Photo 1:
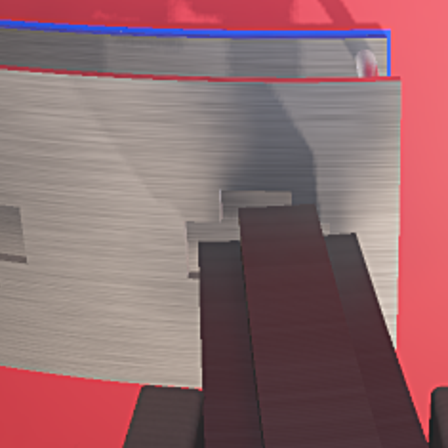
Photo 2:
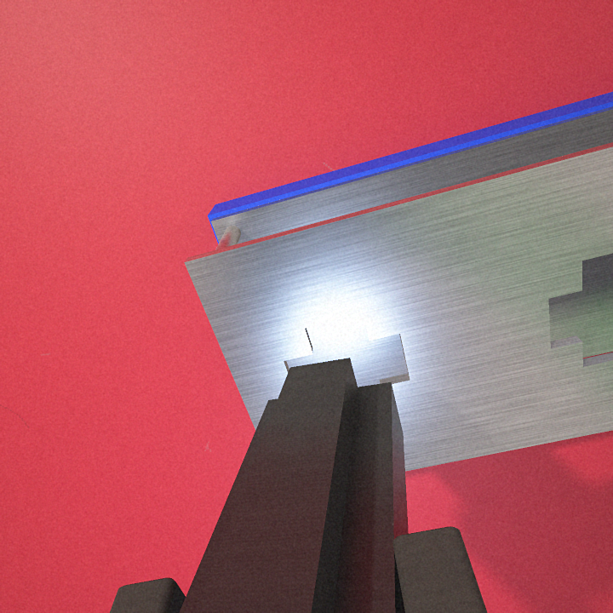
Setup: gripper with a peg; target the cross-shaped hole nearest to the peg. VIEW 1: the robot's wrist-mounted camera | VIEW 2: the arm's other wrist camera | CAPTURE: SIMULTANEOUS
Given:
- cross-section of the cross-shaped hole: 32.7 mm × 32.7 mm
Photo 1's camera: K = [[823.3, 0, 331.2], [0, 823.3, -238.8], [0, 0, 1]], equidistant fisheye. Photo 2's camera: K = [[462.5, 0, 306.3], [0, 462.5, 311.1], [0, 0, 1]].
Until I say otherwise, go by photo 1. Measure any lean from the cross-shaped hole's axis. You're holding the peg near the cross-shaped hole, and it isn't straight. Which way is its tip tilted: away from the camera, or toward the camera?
toward

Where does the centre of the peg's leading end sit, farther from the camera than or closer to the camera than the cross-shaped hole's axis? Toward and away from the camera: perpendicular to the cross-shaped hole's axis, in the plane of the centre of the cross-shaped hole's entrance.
closer

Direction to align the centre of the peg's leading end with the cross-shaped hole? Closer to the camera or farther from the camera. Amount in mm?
farther, 5 mm

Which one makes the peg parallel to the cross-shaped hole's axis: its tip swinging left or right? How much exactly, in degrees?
right, 8°

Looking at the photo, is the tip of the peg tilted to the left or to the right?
To the left.

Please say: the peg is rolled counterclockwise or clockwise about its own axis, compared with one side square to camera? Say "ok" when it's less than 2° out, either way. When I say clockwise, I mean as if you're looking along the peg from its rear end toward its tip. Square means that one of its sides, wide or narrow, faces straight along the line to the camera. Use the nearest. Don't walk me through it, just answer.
clockwise

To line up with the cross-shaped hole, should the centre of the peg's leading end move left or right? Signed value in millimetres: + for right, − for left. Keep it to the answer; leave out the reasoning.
-5

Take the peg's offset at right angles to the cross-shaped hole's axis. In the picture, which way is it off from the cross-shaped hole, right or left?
right
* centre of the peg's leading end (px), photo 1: [278, 266]
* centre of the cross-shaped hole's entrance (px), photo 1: [257, 252]
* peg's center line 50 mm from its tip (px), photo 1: [309, 439]
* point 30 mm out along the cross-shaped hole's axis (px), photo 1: [247, 325]
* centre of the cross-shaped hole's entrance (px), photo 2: [347, 370]
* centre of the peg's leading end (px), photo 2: [335, 416]
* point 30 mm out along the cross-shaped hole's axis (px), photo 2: [358, 447]
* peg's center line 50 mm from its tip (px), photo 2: [303, 598]
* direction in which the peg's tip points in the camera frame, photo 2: [0.16, -0.38, 0.91]
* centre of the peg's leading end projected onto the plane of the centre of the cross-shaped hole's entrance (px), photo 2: [332, 386]
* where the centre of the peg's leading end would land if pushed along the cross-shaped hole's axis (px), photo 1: [280, 238]
